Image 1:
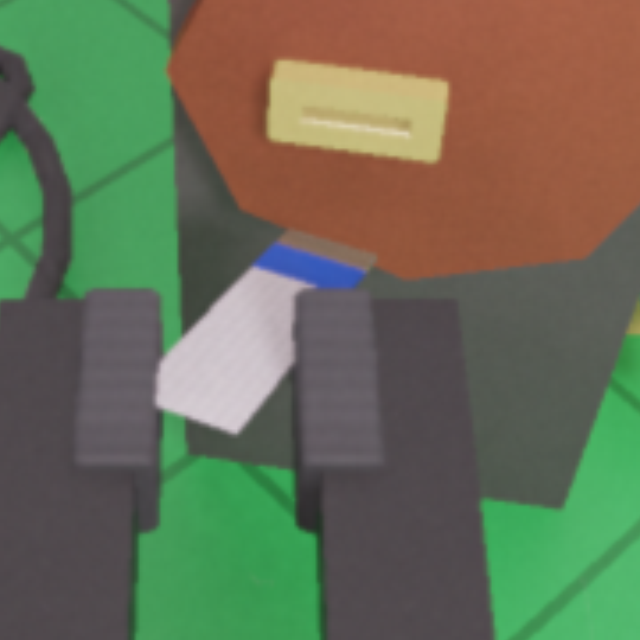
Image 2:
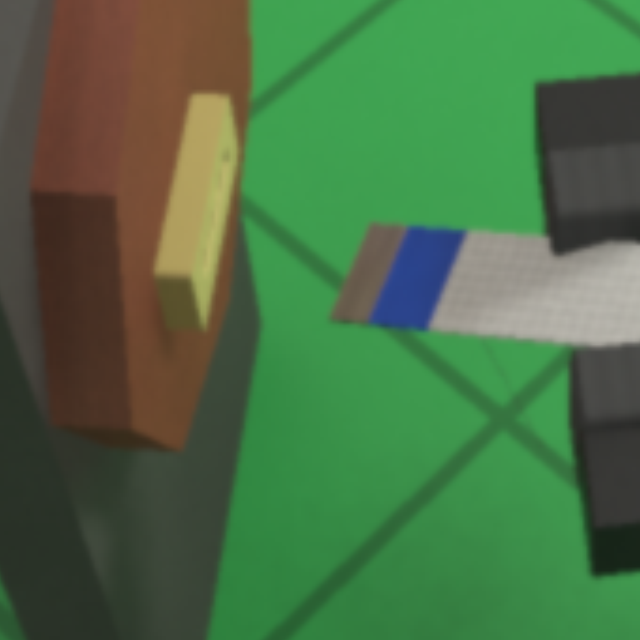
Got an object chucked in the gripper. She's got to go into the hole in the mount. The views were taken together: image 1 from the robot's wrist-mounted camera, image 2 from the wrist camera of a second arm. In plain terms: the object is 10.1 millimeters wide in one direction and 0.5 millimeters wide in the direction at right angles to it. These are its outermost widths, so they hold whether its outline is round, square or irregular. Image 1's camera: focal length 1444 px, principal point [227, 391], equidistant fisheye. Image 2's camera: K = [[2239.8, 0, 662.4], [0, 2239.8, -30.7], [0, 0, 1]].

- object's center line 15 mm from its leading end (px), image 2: [499, 284]
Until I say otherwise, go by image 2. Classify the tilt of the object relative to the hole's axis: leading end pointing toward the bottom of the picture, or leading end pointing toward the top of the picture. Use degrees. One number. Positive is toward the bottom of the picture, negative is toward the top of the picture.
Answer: -1.3
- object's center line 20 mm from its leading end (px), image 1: [259, 326]
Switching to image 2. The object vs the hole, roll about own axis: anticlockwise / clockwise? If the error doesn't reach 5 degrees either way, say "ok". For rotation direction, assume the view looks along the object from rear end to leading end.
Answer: ok
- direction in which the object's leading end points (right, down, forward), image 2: [-0.91, -0.02, 0.42]
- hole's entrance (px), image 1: [355, 120]
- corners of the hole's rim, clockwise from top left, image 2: [225, 150], [228, 162], [206, 274], [204, 262]
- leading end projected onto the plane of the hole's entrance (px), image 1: [346, 170]
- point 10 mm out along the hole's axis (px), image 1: [343, 186]
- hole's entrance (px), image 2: [216, 211]
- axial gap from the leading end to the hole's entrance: 11.1 mm
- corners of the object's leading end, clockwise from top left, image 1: [289, 228], [377, 255], [377, 259], [288, 232]
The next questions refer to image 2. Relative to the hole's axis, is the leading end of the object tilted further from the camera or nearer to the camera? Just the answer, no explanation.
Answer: further
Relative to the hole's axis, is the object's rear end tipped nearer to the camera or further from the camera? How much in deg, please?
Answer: 25.7 degrees nearer
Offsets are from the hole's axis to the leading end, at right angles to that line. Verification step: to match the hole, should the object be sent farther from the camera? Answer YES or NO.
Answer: NO
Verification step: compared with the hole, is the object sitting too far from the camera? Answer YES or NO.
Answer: YES
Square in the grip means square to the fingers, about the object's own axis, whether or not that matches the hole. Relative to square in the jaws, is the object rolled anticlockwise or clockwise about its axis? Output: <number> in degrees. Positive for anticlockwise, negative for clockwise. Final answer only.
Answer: -6.9
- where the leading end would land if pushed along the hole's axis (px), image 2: [224, 264]
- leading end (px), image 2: [350, 271]
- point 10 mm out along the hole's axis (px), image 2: [332, 218]
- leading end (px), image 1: [332, 243]
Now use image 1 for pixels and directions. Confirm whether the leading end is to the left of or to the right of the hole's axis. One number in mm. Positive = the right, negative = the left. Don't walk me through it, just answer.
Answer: -0.1
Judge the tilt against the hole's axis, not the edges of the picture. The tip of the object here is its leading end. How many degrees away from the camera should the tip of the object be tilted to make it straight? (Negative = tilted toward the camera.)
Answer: -20.7°
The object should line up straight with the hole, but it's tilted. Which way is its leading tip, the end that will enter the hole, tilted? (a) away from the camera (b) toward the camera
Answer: a
